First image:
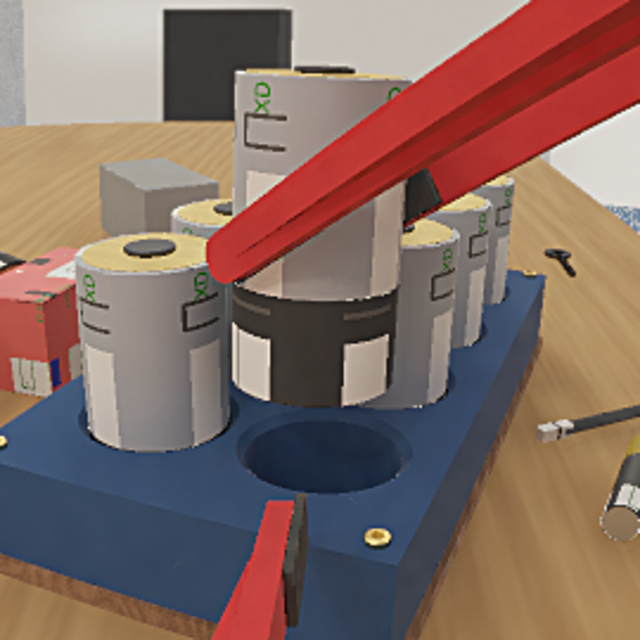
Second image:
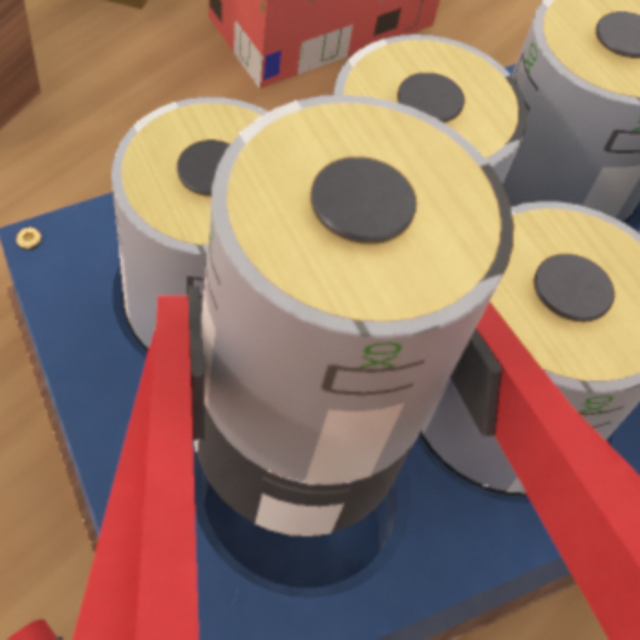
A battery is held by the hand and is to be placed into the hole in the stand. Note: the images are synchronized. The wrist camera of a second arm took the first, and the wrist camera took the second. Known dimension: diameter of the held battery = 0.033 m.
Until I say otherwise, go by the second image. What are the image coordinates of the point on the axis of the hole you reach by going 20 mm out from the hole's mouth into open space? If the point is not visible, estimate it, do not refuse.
(311, 436)
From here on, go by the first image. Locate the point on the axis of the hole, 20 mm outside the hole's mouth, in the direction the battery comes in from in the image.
(326, 361)
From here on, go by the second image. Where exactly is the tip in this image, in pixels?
(296, 432)
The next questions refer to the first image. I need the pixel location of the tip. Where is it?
(312, 376)
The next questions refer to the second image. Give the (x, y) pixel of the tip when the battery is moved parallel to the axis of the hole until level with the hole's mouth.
(288, 470)
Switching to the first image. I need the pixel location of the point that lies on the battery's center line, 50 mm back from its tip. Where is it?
(321, 130)
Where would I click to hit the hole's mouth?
(324, 447)
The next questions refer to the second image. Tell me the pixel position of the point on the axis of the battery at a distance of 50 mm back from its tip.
(346, 258)
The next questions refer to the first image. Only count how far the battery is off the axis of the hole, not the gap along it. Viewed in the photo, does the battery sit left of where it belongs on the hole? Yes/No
Yes
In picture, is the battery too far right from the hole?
No
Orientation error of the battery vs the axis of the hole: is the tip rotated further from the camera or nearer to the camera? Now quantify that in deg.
nearer, 2 degrees
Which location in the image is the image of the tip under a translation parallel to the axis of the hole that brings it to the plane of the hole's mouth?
(310, 447)
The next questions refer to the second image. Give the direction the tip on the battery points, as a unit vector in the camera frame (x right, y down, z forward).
[-0.01, 0.61, 0.79]
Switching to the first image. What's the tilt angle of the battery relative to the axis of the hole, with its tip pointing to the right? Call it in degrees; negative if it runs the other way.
-1
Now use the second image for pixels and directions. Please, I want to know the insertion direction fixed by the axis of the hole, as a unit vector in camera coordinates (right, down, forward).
[0.02, 0.60, 0.80]
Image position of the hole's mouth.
(300, 482)
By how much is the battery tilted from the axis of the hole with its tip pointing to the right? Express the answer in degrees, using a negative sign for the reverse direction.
-1
